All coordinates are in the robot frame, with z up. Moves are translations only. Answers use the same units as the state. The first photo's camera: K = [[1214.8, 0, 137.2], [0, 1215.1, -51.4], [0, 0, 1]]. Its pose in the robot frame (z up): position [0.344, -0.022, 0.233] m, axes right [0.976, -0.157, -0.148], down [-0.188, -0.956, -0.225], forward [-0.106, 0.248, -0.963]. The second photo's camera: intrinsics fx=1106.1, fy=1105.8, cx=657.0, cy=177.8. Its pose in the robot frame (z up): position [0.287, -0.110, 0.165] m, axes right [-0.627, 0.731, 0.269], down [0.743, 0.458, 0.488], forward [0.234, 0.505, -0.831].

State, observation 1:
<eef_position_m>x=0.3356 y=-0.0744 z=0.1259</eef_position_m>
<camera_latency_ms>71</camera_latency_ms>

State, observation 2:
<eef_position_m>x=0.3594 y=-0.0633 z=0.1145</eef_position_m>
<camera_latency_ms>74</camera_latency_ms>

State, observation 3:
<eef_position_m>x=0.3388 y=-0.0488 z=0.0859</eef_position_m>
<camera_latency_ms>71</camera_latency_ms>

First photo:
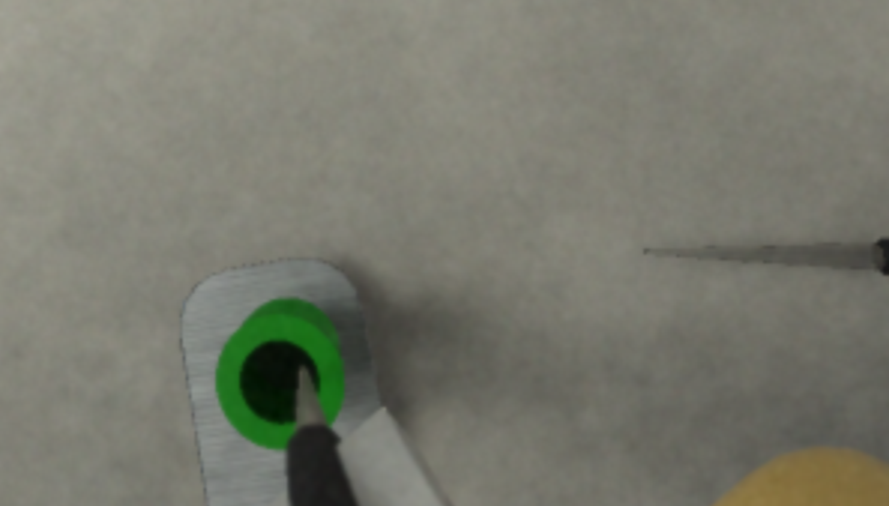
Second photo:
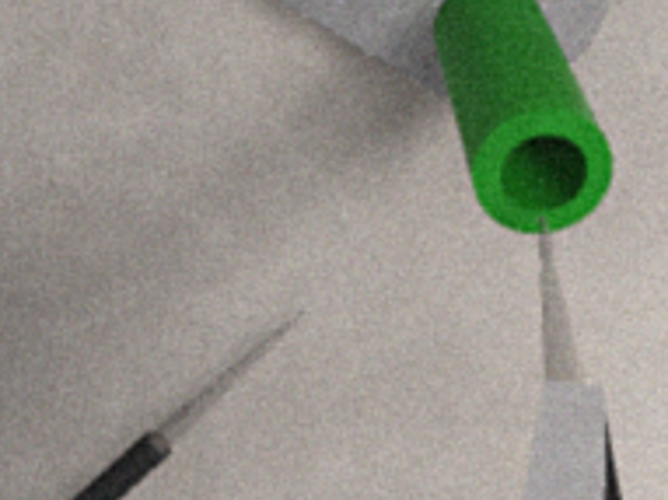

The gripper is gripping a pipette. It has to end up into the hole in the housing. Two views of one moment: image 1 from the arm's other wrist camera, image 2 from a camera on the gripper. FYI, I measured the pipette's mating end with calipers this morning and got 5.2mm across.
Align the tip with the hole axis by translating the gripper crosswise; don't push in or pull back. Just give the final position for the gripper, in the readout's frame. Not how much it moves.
x=0.3346 y=-0.0504 z=0.0859
